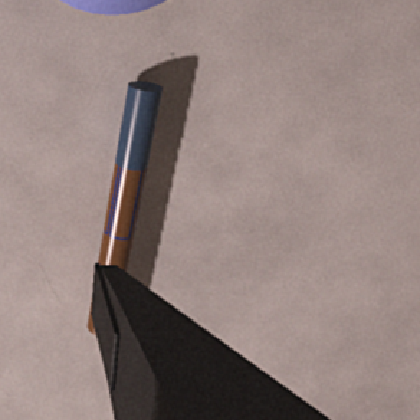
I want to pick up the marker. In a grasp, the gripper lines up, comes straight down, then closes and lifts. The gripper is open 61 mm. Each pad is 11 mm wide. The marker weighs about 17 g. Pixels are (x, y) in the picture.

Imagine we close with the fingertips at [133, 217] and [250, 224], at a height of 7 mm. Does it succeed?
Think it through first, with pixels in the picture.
Way in: a finger hits the marker at [133, 217].
Answer: No
